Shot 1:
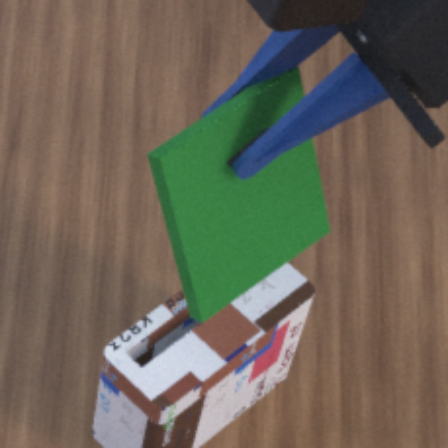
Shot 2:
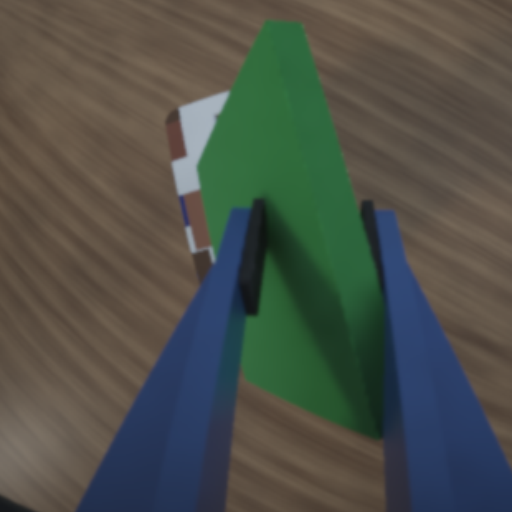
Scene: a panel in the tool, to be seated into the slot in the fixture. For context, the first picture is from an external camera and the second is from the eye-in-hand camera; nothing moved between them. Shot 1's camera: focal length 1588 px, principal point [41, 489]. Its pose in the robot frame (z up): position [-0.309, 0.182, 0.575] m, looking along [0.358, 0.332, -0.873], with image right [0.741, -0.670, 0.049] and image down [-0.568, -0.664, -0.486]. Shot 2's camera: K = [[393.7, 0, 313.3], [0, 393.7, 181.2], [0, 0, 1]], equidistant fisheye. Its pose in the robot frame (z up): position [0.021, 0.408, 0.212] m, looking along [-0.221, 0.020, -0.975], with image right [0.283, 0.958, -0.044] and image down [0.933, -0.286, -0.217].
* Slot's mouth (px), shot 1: [199, 309]
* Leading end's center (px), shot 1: [261, 274]
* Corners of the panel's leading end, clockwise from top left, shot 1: [190, 317], [317, 227], [330, 231], [202, 323]
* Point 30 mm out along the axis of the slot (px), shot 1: [210, 261]
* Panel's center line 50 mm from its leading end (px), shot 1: [235, 157]
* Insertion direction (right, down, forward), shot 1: [-0.05, 0.49, 0.87]
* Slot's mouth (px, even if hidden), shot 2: [247, 201]
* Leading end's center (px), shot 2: [228, 269]
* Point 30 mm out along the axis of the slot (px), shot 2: [224, 181]
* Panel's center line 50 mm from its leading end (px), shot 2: [288, 237]
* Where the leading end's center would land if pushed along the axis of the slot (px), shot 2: [238, 269]
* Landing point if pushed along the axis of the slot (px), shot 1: [255, 295]

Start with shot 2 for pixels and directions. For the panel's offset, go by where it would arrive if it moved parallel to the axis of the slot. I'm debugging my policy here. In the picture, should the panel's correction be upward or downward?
Upward

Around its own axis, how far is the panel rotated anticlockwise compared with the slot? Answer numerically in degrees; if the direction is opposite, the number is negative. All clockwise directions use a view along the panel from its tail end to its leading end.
-2

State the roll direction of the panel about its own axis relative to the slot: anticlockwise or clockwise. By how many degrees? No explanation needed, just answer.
Clockwise, 2°

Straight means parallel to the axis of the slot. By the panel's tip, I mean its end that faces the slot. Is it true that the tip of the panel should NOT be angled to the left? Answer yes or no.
yes

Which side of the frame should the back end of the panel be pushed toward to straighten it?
Left

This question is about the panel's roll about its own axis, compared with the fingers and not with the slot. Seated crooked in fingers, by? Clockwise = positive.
-17°

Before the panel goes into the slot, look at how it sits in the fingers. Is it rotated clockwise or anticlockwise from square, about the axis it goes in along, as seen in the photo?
It's rotated anticlockwise from square.

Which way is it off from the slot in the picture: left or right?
Left

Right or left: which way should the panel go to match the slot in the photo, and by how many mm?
Right, 2.7 mm

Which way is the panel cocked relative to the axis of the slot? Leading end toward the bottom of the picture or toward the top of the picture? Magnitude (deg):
Down, 7°

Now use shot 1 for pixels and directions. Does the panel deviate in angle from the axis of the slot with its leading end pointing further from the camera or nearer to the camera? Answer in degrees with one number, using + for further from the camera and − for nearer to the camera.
-17

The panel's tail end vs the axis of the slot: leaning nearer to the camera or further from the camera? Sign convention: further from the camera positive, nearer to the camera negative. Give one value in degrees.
17
